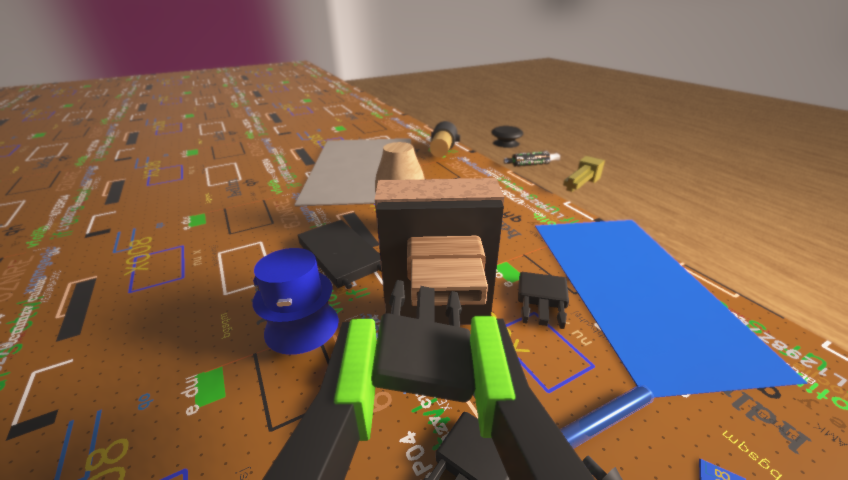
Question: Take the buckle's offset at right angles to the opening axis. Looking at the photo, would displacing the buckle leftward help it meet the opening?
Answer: No

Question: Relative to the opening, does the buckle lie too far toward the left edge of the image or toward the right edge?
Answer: It lies too far toward the left edge.

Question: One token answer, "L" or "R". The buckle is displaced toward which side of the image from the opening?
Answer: L

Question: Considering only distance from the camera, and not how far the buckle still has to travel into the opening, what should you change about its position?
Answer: Move it farther from the camera

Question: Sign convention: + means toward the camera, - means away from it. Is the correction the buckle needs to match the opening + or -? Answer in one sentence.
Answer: The correction is -.

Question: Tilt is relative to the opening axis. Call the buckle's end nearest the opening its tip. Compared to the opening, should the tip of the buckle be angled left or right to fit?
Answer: Left.

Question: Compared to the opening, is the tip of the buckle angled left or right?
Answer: Right.

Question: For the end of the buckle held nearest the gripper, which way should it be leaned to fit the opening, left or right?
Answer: right

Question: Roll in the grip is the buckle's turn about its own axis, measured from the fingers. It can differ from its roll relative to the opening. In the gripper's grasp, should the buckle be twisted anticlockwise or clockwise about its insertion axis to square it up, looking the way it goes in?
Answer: Anticlockwise

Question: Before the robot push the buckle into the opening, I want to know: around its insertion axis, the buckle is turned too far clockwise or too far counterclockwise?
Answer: Too far clockwise

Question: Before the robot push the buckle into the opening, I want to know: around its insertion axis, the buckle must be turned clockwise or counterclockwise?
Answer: Counterclockwise

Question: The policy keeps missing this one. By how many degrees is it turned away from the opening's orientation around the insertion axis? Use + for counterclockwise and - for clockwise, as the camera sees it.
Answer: -15°
